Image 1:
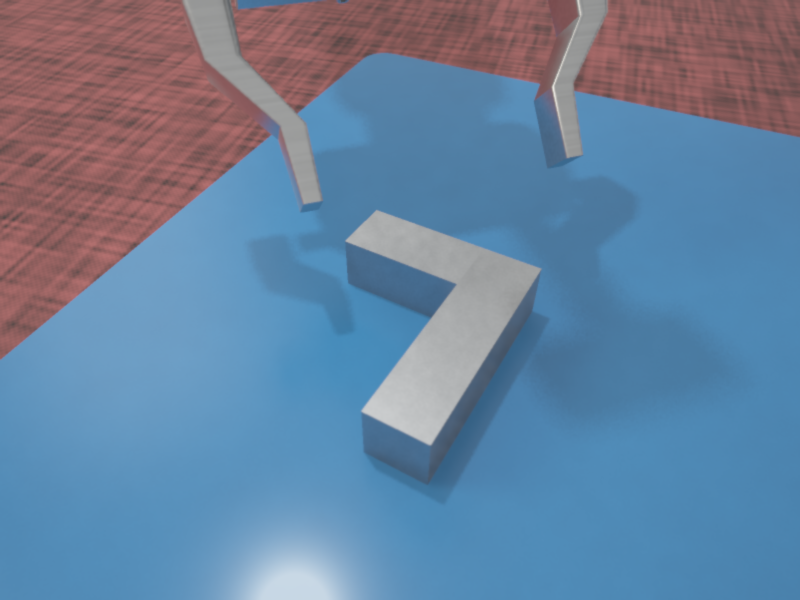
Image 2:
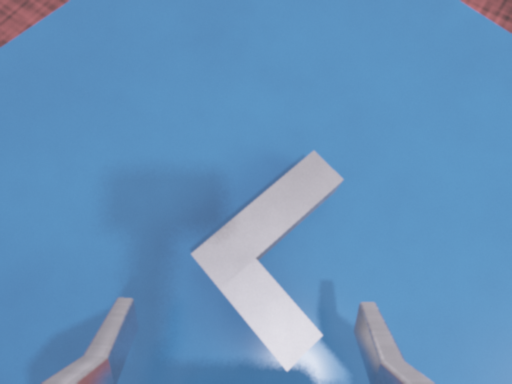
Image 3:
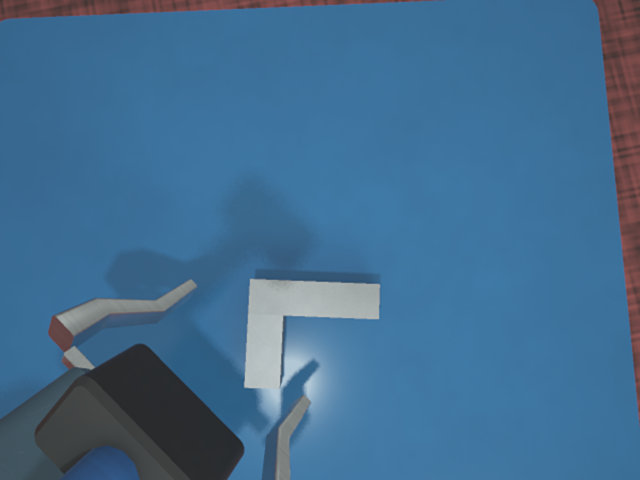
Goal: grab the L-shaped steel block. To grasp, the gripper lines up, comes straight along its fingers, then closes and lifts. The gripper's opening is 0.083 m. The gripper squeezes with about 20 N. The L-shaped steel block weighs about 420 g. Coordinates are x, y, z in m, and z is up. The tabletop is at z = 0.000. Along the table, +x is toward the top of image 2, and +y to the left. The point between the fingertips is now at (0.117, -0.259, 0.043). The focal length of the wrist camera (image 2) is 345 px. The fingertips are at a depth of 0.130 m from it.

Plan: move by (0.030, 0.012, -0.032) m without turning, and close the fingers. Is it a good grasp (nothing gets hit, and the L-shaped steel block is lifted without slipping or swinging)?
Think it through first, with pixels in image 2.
Open fingertips: (139, 248) and (308, 252)
Their height above the table: 0.011 m
Way in: clear.
The fingers overlap it by 0.021 m from their tips.
Width at the pads: 0.041 m
Once gripped, the pads press on it about 25° from head-on.
Weight: about 420 g
Center of mass: (269, 251)
The pads can hold that.
Answer: Yes

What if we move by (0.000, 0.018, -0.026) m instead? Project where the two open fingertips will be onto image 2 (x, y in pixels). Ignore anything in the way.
(113, 312) and (299, 316)
